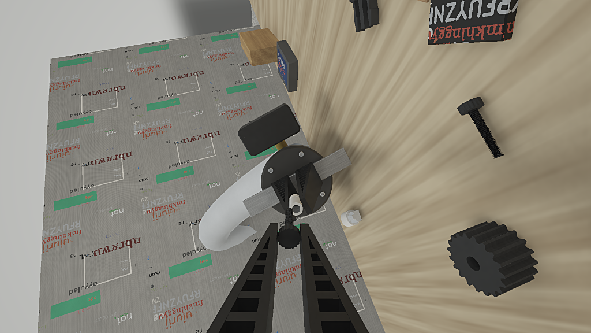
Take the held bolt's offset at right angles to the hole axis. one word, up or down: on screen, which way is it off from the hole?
up
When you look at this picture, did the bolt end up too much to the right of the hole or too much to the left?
left
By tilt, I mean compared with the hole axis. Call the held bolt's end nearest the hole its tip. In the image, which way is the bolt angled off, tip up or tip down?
Tip up
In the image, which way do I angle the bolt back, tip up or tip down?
Tip down
